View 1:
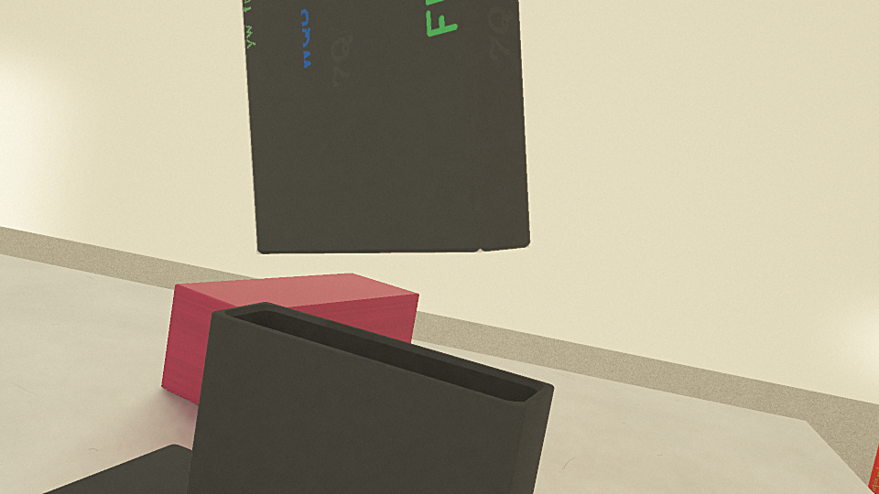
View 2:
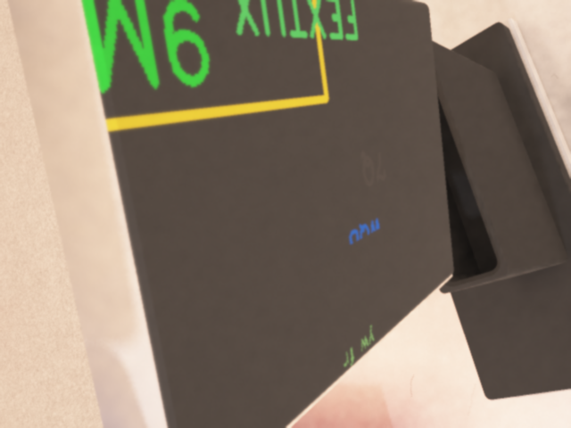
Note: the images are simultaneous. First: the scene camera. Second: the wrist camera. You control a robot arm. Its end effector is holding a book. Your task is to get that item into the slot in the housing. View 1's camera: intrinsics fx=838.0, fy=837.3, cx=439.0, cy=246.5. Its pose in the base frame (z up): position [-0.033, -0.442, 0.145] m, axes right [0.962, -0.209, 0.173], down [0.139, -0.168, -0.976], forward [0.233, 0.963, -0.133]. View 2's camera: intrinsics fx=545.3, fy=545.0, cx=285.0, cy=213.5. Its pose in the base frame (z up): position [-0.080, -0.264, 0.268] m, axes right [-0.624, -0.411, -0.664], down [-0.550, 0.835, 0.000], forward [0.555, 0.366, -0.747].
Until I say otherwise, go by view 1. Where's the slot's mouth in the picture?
(378, 347)

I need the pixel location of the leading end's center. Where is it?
(379, 251)

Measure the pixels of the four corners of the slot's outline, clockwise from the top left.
(224, 312), (268, 304), (542, 384), (517, 401)

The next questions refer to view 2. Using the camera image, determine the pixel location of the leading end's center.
(414, 147)

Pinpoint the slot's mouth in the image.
(431, 162)

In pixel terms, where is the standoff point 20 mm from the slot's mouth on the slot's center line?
(403, 158)

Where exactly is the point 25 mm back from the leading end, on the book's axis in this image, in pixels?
(378, 158)

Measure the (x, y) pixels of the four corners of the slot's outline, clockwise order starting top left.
(374, 72), (417, 44), (498, 268), (445, 284)

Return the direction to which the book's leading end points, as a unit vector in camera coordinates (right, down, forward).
[0.58, -0.23, 0.78]

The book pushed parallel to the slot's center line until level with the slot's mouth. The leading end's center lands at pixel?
(451, 154)

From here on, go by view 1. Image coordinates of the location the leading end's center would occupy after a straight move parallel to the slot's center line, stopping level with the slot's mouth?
(362, 352)

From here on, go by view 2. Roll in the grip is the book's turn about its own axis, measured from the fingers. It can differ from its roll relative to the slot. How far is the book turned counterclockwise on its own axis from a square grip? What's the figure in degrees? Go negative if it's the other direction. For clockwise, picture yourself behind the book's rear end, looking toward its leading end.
+1

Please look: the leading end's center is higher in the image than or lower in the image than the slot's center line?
higher

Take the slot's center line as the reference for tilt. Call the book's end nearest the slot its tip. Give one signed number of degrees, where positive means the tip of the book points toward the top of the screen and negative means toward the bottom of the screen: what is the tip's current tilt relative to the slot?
12

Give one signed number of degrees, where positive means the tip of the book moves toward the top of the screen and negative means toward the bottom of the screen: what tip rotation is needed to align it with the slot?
-12

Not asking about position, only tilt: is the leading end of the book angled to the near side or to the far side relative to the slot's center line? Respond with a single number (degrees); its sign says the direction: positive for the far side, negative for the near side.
+8

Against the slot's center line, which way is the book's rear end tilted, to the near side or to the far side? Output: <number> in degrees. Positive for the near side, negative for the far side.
+8

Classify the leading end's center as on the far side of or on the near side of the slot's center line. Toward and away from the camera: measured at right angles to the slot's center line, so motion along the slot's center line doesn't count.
near side

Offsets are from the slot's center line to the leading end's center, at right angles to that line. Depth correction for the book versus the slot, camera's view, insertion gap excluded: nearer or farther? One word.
farther

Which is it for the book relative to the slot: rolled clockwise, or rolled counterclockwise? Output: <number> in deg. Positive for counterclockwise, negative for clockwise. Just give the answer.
-20

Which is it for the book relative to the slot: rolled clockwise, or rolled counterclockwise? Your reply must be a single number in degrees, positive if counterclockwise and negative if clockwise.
-20

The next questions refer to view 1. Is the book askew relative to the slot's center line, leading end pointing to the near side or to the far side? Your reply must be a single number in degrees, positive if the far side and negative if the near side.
-6

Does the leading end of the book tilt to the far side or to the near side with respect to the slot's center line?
near side
